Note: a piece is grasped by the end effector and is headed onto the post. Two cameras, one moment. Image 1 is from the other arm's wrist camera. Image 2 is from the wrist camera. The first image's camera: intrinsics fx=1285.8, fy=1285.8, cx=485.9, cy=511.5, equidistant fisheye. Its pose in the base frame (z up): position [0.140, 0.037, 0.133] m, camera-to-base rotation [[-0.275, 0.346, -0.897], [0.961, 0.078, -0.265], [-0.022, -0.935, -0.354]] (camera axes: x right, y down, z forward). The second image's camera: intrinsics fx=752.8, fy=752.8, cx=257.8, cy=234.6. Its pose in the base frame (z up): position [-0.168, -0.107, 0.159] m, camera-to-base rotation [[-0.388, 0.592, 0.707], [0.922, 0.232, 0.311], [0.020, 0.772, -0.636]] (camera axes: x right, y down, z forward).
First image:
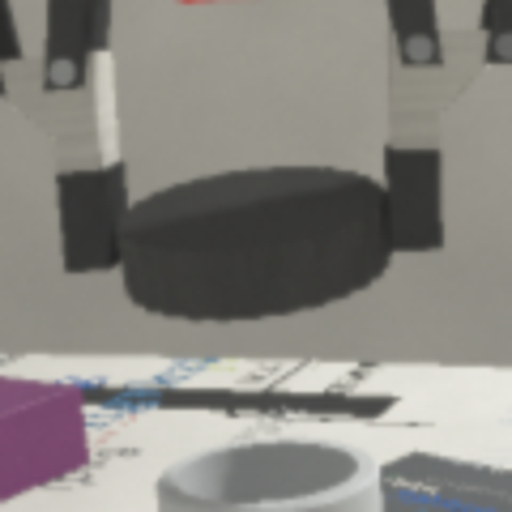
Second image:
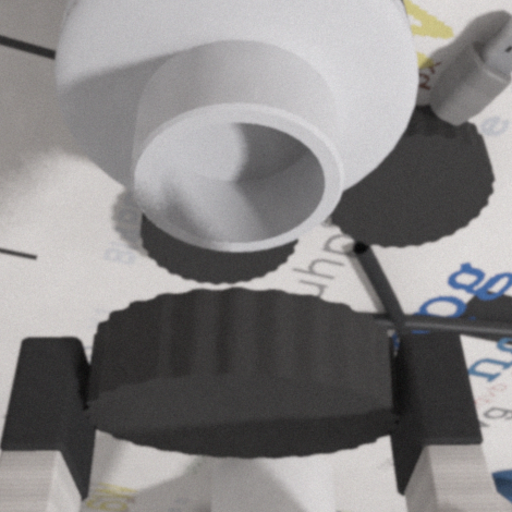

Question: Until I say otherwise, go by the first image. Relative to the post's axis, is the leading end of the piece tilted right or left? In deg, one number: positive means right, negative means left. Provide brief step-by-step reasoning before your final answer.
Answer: Leading end at (258, 269)
10 mm back along its center line: (251, 216)
If it were straight, that would be at (254, 214)
The difference has a component of 3.0 px left
At about 5.58 px/mm, that's 3.0 / 5.58 = 0.5 mm
Its tail end leans asin(0.5 / 10) = 3° that way, so its leading end points right
Final answer: 3
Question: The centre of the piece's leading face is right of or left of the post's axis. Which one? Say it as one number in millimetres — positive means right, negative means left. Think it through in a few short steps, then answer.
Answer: Leading end at (258, 269), post at (266, 470)
Gap along the axis ≈ 37.9 mm
Pushed straight on, it lands at (272, 467)
Its miss has a component of 5.8 px right
Scale that way ≈ 5.29 px/mm
Offset = 5.8 / 5.29 = 1.1 mm
Final answer: 1.1
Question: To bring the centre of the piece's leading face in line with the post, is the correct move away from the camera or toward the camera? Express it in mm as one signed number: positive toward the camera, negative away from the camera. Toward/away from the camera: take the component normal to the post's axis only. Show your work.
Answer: The first image: leading end at (258, 269), post at (266, 470)
The second image: leading end at (244, 349), post at (237, 188)
Let g be the gap along the axis, d the offset away from the first image's camera, and s the offset to the right in the first image
s ≈ 1.1 mm
In the first image it looks 36.5 mm out along the axis: 0.95 g + 0.32 d = 36.5
In the second image it looks 26.5 mm out along the axis: 0.73 g - 0.68 d - 0.06 s = 26.5
Solving: g = 37.9 mm, d = 1.6 mm
Final answer: 1.6
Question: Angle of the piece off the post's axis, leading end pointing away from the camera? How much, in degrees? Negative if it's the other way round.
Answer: 10
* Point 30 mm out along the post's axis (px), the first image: (254, 314)
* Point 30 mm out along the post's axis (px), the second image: (238, 315)
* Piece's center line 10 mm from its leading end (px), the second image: (242, 409)
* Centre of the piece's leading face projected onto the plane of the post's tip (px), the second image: (242, 182)
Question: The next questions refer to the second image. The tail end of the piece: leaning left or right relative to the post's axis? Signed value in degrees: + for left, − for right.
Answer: 2
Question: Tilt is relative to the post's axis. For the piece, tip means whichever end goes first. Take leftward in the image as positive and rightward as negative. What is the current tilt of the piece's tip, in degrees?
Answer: -2°
